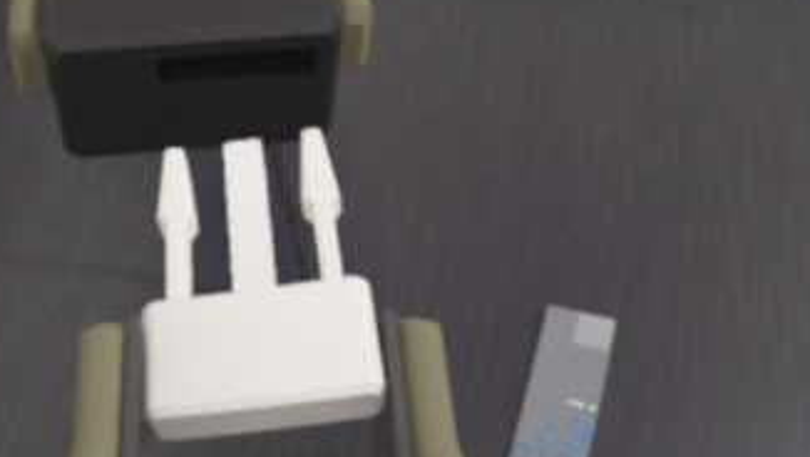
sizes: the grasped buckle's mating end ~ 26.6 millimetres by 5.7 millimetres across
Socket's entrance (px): (237, 66)
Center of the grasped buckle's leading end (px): (244, 151)
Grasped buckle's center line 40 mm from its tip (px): (262, 378)
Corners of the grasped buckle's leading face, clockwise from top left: (164, 150), (318, 128), (321, 153), (171, 174)
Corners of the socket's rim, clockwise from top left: (155, 58), (318, 46), (316, 74), (157, 86)
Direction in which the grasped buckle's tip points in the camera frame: [-0.04, -0.69, 0.72]
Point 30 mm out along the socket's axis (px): (259, 207)
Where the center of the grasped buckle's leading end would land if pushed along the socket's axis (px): (230, 61)
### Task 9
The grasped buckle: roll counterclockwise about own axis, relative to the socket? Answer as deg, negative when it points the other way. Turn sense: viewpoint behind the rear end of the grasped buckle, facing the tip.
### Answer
8
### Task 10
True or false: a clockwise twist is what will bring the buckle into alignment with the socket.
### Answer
True
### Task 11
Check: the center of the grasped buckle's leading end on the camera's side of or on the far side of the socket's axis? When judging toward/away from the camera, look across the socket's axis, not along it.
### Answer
Camera's side
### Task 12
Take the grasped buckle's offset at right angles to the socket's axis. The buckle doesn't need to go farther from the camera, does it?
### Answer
Yes, it does.
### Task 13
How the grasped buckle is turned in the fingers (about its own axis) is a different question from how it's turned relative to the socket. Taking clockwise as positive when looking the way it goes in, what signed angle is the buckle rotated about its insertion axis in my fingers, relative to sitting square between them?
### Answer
-9°
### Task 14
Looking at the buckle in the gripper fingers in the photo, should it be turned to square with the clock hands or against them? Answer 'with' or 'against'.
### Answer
with
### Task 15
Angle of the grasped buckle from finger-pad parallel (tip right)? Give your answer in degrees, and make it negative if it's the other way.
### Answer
-2
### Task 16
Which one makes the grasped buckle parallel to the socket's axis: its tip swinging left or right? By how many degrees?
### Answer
Left, 3°
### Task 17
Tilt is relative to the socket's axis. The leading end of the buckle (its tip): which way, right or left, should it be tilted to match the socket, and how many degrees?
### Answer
Left, 3°
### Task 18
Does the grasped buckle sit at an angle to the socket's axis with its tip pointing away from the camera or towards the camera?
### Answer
Away
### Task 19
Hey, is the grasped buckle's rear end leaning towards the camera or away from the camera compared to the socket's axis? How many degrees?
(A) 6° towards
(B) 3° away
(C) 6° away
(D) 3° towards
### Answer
D
